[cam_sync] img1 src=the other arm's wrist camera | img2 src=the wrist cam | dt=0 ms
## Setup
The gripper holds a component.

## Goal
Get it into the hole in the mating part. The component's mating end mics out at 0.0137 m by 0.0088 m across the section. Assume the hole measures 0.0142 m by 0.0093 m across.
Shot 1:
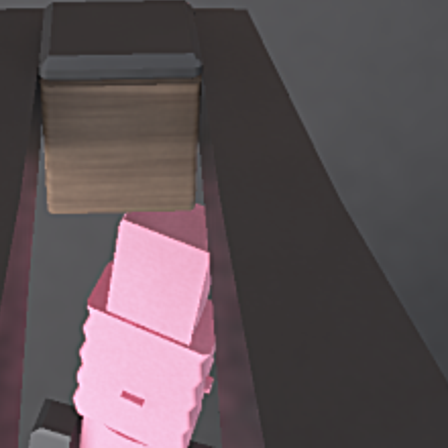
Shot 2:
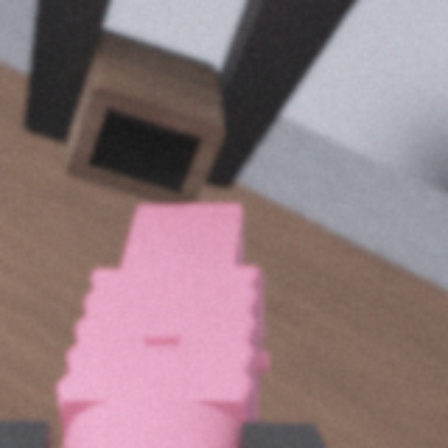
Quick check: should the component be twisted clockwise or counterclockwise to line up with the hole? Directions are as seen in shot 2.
clockwise

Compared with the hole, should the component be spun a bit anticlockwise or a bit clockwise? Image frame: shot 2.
clockwise

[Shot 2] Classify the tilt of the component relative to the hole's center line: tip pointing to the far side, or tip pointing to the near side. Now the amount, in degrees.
3° to the far side

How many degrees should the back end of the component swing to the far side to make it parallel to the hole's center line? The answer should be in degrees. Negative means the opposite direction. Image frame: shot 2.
3

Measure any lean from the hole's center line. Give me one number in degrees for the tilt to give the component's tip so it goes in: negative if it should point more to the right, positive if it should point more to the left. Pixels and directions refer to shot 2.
+6°

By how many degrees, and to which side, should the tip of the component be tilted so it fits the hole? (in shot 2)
6° to the left

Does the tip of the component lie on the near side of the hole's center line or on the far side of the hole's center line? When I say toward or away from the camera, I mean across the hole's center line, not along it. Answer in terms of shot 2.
Far side

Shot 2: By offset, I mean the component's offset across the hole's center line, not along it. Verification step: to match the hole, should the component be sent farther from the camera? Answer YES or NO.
NO

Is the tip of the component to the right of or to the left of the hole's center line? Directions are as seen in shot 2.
Right

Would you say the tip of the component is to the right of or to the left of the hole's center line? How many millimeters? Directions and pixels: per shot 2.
6.2 mm right
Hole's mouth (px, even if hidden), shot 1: (120, 173)
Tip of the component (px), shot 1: (174, 216)
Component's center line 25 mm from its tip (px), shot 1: (152, 329)
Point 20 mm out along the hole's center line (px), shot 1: (120, 275)
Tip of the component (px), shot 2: (191, 233)
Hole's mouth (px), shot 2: (144, 151)
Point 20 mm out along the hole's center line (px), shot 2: (143, 220)
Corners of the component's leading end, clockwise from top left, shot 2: (141, 206), (239, 203), (241, 259), (146, 261)
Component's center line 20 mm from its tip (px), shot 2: (178, 308)
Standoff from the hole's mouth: 12.2 mm
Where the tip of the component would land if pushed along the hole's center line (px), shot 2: (189, 191)
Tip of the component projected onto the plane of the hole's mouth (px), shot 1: (177, 153)

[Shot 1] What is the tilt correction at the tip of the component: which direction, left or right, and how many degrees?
Left, 7°

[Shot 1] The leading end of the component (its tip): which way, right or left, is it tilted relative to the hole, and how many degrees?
Right, 7°
